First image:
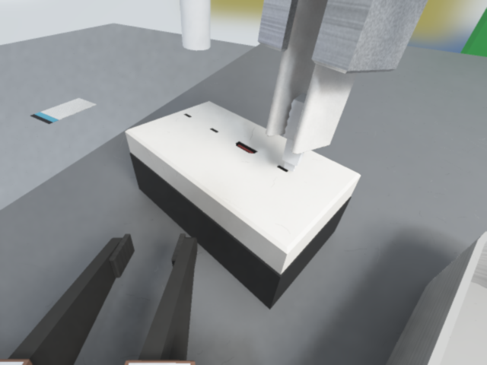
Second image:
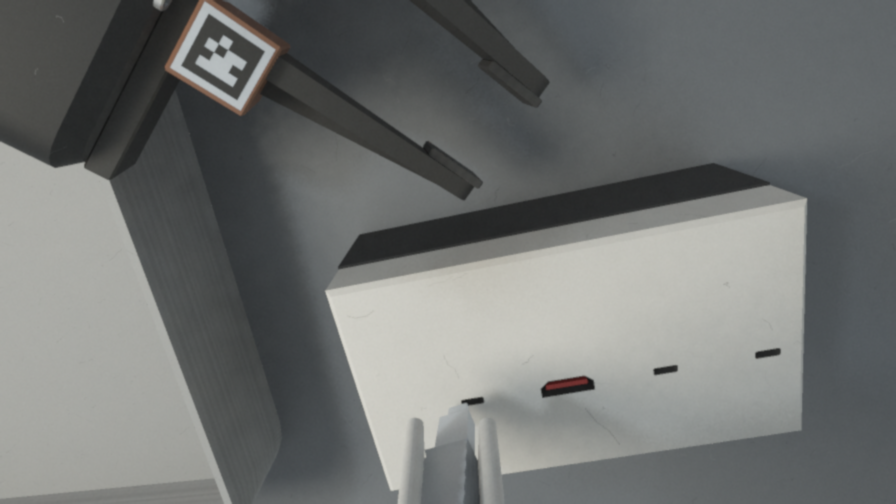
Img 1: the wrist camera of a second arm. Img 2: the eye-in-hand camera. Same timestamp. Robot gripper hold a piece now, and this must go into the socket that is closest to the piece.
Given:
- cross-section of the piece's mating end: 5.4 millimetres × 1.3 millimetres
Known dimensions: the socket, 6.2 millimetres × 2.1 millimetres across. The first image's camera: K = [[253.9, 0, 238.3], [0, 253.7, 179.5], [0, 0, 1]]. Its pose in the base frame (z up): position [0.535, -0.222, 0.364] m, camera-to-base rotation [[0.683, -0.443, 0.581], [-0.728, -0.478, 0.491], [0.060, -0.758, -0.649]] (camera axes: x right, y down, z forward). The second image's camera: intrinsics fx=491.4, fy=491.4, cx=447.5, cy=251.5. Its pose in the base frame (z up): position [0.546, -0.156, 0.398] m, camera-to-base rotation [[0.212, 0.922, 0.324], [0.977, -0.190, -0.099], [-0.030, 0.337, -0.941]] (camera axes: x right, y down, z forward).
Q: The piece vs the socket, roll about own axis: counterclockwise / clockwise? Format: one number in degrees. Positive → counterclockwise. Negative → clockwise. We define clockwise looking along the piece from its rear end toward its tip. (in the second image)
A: 9
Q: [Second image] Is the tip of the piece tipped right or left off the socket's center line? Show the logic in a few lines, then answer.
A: Tip at [458, 407]
30 mm back along its center line: [450, 496]
If it were straight, that would be at [457, 495]
The difference has a component of 6.4 px left
At about 4.63 px/mm, that's 6.4 / 4.63 = 1.4 mm
Its rear end leans asin(1.4 / 30) = 3° that way, so its tip points right
=> right
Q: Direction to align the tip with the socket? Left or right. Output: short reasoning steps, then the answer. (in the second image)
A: Tip at [458, 407], socket at [472, 401]
Gap along the axis ≈ 2.3 mm
Pushed straight in, it lands at [458, 401]
Its miss has a component of 14.2 px left
Scale that way ≈ 3.6 px/mm
Offset = 14.2 / 3.6 = 3.9 mm
=> right
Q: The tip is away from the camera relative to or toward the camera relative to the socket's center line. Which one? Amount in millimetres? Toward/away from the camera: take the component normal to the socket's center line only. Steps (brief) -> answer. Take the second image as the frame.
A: The second image: tip at [458, 407], socket at [472, 401]
The first image: tip at [288, 169], socket at [282, 168]
Let g be the gap along the axis, d the offset away from the second image's camera, and s the offset to the right in the second image
s ≈ -3.9 mm
In the second image it looks 1.4 mm out along the axis: 0.6 g + 0.8 d + 0.02 s = 1.4
In the first image it looks 3.1 mm across the axis (right is positive): 0.64 d - 0.77 s = 3.1
Solving: g = 2.3 mm, d = 0.2 mm
=> away, 0.2 mm
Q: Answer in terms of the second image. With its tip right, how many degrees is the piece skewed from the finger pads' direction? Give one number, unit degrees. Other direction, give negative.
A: 4
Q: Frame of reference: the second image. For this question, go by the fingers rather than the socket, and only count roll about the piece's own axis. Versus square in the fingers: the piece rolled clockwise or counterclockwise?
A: counterclockwise
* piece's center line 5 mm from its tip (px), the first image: [291, 161]
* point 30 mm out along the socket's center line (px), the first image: [294, 115]
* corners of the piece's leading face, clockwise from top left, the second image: [448, 407], [466, 402], [468, 406], [450, 411]
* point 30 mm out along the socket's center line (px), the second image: [475, 486]
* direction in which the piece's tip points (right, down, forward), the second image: [0.08, -0.35, 0.93]
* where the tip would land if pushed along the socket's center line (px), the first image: [288, 172]
